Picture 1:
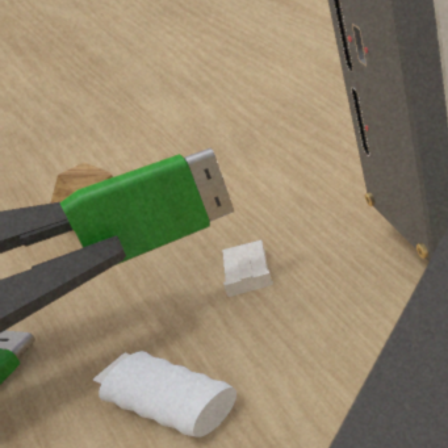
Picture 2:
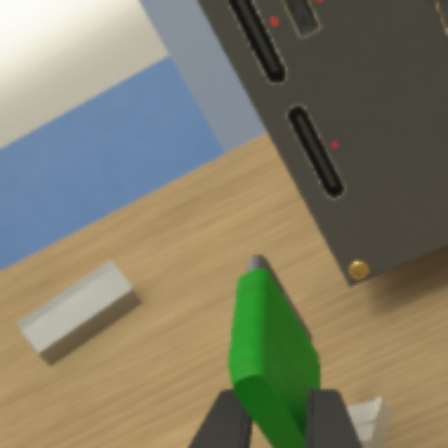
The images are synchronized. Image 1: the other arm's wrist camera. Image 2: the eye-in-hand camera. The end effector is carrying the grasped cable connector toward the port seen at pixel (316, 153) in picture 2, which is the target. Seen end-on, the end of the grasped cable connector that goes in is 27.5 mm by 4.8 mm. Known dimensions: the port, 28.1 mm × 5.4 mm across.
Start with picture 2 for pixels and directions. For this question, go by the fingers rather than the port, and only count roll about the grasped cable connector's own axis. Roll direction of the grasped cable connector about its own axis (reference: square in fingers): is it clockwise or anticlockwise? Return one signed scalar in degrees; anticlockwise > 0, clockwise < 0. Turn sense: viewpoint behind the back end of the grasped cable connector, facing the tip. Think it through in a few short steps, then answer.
Across its tip, its midline runs from (272, 304) to (289, 296)
Square in the fingers, that would run from (270, 300) to (290, 300)
So it's rolled about 26° anticlockwise
Final answer: 26

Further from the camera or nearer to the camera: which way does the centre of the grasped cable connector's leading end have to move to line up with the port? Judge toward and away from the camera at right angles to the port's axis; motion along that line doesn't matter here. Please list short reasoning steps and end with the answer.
Picture 2: tip at (280, 300), port at (316, 153)
Picture 1: tip at (222, 180), port at (360, 122)
Let g be the gap along the axis, d the offset away from picture 2's camera, and s the offset to the right in picture 2
s ≈ -7.2 mm
In picture 2 it looks 34.5 mm out along the axis: 0.35 g + 0.93 d + 0.04 s = 34.5
In picture 1 it looks 52.9 mm out along the axis: 0.95 g + 0.27 d - 0.16 s = 52.9
Solving: g = 49.1 mm, d = 18.9 mm
Final answer: Nearer

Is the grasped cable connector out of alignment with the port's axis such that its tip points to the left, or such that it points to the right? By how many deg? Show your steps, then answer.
Tip at (280, 300)
30 mm back along its center line: (278, 372)
If it were straight, that would be at (275, 371)
The difference has a component of 3.1 px to the right
At about 4.69 px/mm, that's 3.1 / 4.69 = 0.7 mm
Its back end leans asin(0.7 / 30) = 1° that way, so its tip points to the left
Final answer: Left, 1°

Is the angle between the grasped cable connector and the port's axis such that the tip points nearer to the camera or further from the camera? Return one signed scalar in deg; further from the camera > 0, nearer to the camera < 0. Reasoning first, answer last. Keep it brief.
Tip at (280, 300)
30 mm back along its center line: (278, 372)
If it were straight, that would be at (275, 371)
The difference has a component of 0.5 px further from the camera
At about 3.83 px/mm, that's 0.5 / 3.83 = 0.1 mm
Its back end leans asin(0.1 / 30) = 0° that way
Final answer: 0

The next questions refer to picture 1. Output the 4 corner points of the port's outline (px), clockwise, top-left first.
(350, 86), (357, 91), (370, 157), (363, 151)

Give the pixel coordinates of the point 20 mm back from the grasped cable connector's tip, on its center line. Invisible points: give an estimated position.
(165, 202)

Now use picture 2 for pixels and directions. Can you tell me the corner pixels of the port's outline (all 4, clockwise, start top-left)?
(284, 111), (302, 102), (347, 192), (329, 200)

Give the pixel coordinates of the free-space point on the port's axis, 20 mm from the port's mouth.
(316, 182)

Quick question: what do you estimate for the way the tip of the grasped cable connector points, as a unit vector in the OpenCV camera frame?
[-0.03, -0.61, 0.80]

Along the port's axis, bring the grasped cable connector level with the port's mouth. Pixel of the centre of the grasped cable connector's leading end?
(287, 214)

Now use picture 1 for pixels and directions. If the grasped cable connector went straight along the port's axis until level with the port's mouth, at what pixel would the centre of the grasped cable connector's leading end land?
(348, 135)
